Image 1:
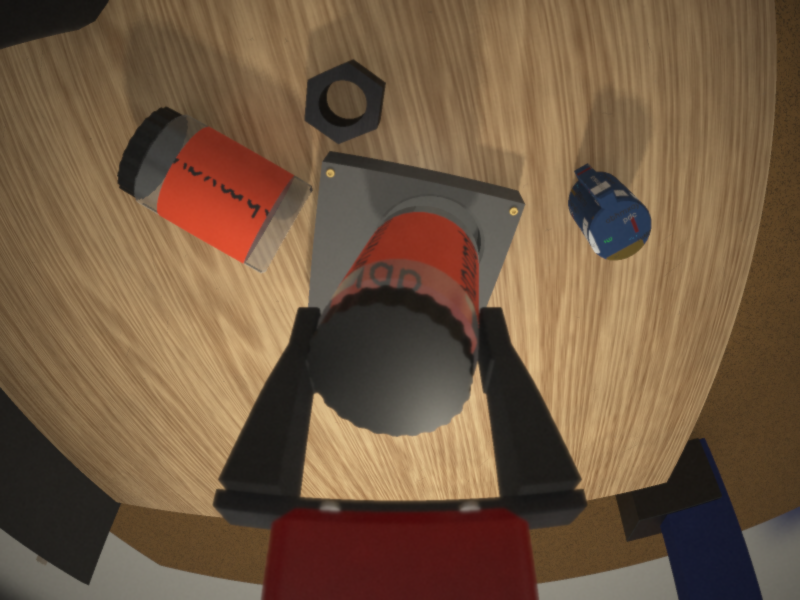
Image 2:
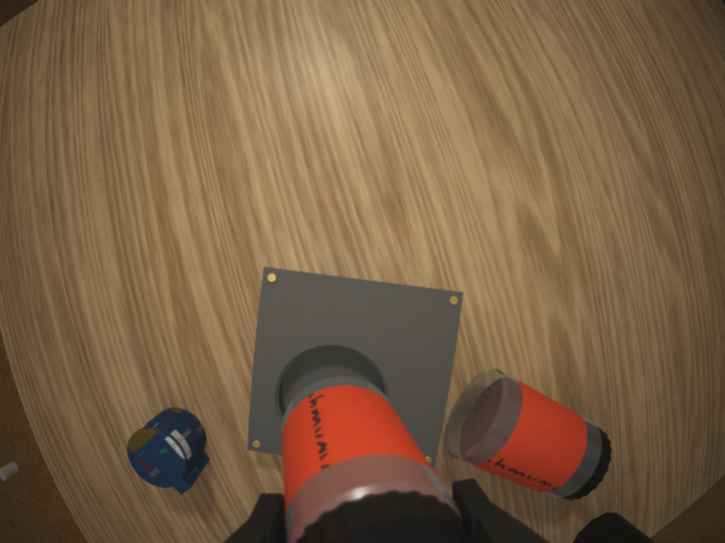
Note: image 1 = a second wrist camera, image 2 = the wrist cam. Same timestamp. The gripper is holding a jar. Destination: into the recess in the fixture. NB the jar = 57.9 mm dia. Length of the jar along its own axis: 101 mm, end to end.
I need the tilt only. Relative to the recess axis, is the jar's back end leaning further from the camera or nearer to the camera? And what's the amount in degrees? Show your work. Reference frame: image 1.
Leading end at (423, 257)
50 mm back along its center line: (410, 302)
If it were straight, that would be at (423, 317)
The difference has a component of 13.3 px nearer to the camera
At about 1.85 px/mm, that's 13.3 / 1.85 = 7.2 mm
Its back end leans asin(7.2 / 50) = 8° that way, so its leading end points further from the camera
Final answer: 8° nearer
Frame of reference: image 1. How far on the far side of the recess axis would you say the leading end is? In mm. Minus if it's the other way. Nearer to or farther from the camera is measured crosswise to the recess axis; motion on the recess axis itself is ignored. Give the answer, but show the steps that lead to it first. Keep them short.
Image 1: leading end at (423, 257), recess at (428, 245)
Image 2: leading end at (338, 426), recess at (331, 400)
Let g be the gap along the axis, d the offset away from image 1's camera, and s the offset to the right in image 1
s ≈ -2.8 mm
In image 1 it looks 6.1 mm out along the axis: 0.49 g + 0.87 d + 0.01 s = 6.1
In image 2 it looks 13.3 mm out along the axis: 0.31 g - 0.94 d + 0.12 s = 13.3
Solving: g = 24.1 mm, d = -6.5 mm
Final answer: -6.5
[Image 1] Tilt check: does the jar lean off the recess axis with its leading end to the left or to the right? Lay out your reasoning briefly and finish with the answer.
Leading end at (423, 257)
50 mm back along its center line: (410, 302)
If it were straight, that would be at (423, 317)
The difference has a component of 12.9 px to the left
At about 2.34 px/mm, that's 12.9 / 2.34 = 5.5 mm
Its back end leans asin(5.5 / 50) = 6° that way, so its leading end points to the right
Final answer: right
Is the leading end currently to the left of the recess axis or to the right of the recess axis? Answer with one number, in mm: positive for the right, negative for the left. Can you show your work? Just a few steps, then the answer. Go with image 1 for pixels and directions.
Leading end at (423, 257), recess at (428, 245)
Gap along the axis ≈ 24.1 mm
Pushed straight in, it lands at (424, 236)
Its miss has a component of 4.9 px to the left
Scale that way ≈ 1.73 px/mm
Offset = 4.9 / 1.73 = 2.8 mm
Final answer: -2.8
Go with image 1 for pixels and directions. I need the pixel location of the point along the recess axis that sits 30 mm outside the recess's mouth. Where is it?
(429, 274)
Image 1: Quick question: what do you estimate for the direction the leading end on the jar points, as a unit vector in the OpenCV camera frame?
[0.17, -0.47, 0.87]
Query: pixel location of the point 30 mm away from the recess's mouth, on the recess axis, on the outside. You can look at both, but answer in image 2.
(331, 419)
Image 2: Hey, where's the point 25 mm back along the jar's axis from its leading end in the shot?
(346, 452)
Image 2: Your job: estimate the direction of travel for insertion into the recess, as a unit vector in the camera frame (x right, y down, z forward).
[-0.08, 0.02, 1.00]
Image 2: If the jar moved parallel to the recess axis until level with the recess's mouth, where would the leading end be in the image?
(337, 410)
